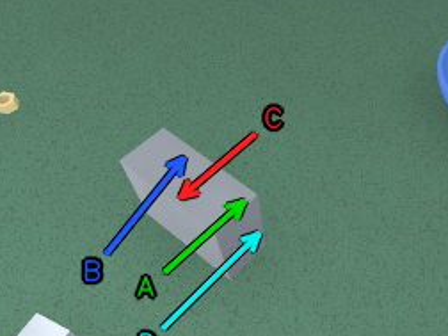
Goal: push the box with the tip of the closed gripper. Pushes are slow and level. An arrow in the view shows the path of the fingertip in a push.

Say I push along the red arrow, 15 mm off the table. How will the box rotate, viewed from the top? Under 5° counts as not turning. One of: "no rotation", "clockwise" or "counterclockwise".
counterclockwise
